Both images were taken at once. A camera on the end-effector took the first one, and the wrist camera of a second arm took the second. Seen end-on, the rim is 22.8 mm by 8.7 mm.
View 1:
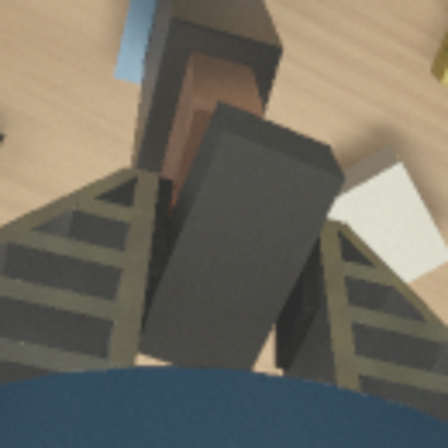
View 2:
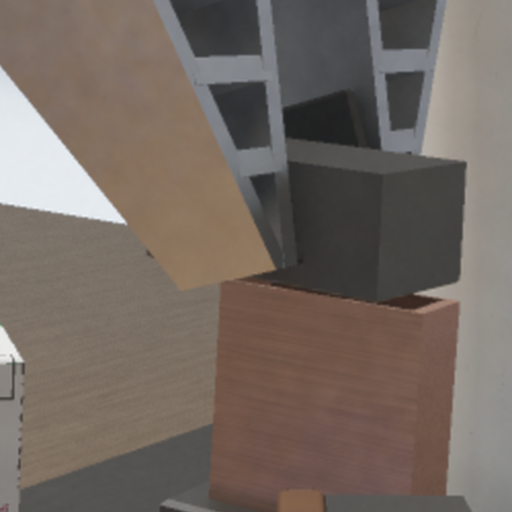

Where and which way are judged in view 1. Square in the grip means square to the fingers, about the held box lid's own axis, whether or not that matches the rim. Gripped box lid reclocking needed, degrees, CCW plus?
+7°
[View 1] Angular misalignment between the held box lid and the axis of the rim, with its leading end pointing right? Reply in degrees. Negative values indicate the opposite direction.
-1
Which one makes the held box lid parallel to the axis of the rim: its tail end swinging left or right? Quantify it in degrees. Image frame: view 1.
1° left
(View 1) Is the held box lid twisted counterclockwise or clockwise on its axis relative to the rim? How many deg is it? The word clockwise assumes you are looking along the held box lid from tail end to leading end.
8° clockwise
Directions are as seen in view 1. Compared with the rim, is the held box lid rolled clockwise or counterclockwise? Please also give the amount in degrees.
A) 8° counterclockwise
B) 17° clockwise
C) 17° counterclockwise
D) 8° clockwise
D
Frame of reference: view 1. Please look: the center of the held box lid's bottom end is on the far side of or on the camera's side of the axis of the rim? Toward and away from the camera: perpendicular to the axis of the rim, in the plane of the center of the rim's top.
far side
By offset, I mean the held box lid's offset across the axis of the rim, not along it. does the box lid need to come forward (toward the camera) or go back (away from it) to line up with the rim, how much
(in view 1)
forward, 3.8 mm
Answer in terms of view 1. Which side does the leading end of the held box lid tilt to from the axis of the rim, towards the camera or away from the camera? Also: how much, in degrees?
1° towards
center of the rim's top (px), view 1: (205, 192)
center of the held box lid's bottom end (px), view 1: (228, 226)
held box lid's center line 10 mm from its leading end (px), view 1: (233, 260)
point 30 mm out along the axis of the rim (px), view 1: (212, 301)
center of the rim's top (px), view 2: (338, 289)
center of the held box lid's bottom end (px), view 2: (299, 269)
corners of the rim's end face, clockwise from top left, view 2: (220, 278), (263, 268), (460, 300), (423, 313)
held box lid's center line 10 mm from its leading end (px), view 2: (303, 171)
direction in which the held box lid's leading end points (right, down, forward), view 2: [-0.03, 0.99, 0.14]
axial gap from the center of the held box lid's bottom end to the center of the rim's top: 2.1 mm
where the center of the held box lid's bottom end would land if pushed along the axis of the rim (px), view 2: (297, 290)
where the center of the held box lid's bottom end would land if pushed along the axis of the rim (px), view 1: (227, 219)
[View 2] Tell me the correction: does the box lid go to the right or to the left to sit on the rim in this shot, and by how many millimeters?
To the right, 4.1 millimeters
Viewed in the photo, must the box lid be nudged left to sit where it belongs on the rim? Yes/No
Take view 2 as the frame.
No
